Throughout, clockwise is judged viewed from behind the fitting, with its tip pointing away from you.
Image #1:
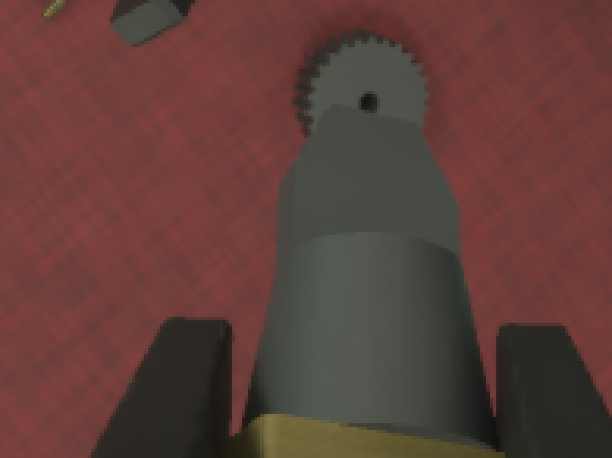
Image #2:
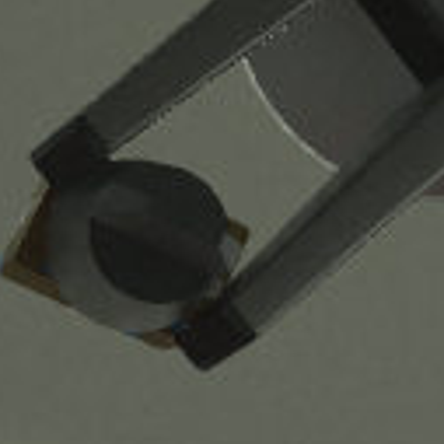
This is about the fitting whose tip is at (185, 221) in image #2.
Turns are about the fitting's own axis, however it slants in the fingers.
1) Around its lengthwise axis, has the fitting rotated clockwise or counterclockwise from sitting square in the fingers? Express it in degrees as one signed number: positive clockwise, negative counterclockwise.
26
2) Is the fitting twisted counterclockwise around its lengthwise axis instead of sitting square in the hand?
no
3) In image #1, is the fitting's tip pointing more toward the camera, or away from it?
away
